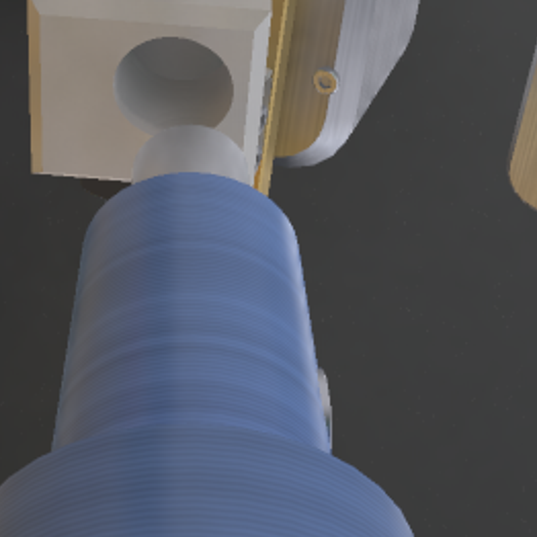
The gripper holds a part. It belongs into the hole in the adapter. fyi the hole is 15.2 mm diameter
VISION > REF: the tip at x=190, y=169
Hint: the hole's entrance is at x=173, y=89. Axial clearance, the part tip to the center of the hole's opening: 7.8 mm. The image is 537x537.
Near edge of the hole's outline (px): x=178, y=37
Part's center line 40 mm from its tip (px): x=190, y=501
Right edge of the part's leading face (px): x=244, y=174
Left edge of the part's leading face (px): x=135, y=164
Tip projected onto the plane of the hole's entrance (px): x=193, y=131

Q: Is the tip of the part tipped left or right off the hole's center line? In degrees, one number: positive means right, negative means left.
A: -4

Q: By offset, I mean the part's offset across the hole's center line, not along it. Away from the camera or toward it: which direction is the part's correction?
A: Toward the camera.

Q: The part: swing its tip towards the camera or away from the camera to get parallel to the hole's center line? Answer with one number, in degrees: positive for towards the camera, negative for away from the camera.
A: -1
